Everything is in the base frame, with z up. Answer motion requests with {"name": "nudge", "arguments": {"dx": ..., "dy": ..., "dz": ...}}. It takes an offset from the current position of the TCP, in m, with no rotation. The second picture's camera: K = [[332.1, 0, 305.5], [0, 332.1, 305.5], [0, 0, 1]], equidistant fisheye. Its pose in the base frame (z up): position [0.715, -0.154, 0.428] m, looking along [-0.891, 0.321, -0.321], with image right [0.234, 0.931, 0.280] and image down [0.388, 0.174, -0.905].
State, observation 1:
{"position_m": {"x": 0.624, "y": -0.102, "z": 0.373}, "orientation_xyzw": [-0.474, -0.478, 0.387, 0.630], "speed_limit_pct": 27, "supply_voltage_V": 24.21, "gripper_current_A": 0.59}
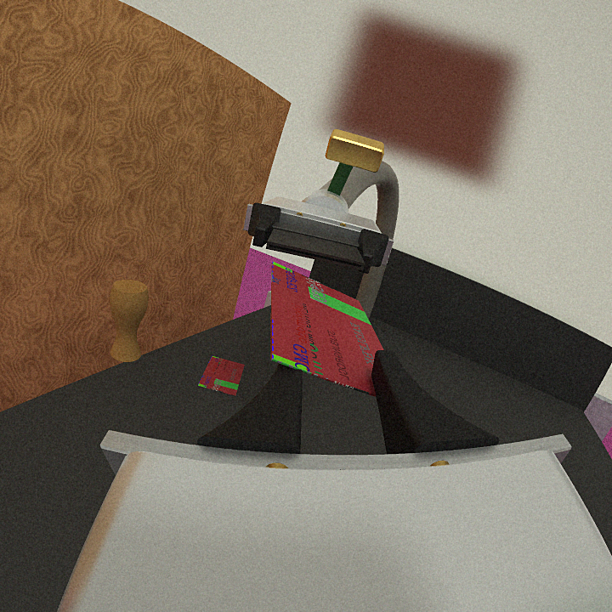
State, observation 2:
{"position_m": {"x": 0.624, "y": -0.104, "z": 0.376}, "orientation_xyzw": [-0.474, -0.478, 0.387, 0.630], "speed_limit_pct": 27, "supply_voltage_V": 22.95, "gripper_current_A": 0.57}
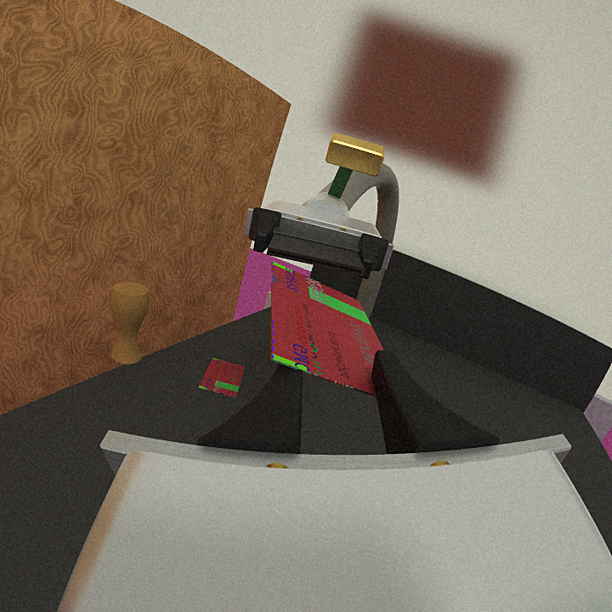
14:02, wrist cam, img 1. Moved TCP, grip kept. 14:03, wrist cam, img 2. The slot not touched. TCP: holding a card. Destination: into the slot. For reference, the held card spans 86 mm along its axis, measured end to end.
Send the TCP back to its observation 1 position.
{"name": "nudge", "arguments": {"dx": 0.000, "dy": 0.002, "dz": -0.003}}

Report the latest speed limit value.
27%

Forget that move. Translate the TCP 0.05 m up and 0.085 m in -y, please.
{"name": "nudge", "arguments": {"dx": 0.000, "dy": -0.085, "dz": 0.050}}
